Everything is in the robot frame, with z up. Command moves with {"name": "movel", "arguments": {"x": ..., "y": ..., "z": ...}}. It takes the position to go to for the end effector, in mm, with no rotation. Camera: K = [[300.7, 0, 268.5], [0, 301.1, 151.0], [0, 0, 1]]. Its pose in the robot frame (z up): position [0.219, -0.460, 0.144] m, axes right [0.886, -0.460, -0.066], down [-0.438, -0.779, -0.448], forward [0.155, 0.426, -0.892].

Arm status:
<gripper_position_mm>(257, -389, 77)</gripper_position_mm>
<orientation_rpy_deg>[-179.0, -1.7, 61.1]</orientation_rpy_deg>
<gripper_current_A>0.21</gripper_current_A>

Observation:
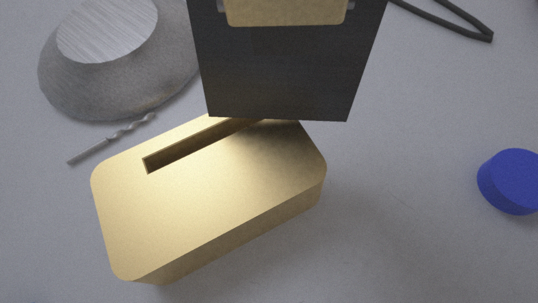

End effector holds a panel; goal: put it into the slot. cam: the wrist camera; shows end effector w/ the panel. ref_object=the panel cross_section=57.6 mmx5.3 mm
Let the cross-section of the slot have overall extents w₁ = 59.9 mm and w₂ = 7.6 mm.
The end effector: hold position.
{"name": "movel", "arguments": {"x": 257, "y": -389, "z": 77}}

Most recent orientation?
[-179.0, -1.7, 61.1]
